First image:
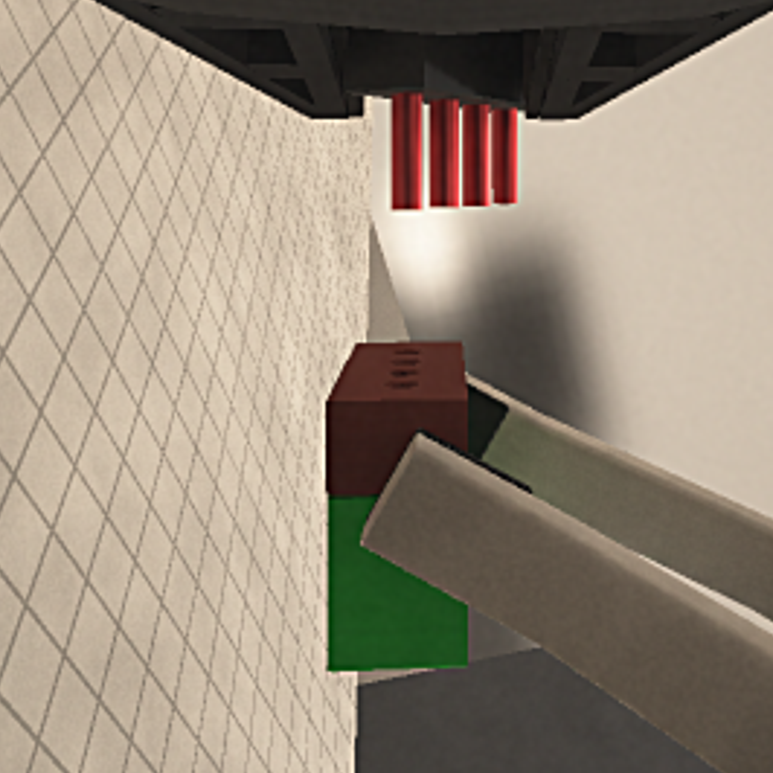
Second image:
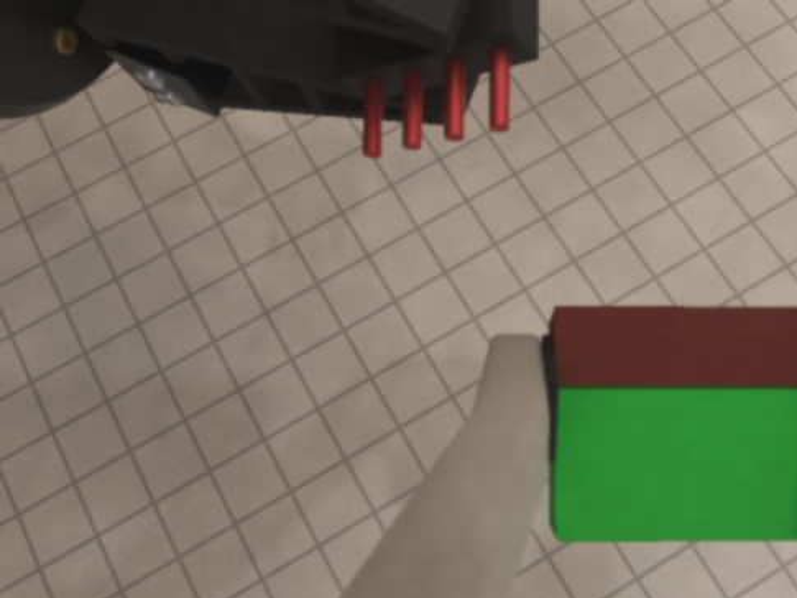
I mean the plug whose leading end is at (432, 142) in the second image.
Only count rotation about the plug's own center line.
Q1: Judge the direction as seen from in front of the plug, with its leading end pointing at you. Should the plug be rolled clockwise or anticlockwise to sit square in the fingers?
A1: Clockwise

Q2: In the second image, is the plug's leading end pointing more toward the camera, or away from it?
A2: Toward

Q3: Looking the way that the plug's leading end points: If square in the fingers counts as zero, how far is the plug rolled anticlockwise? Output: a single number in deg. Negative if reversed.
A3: -28
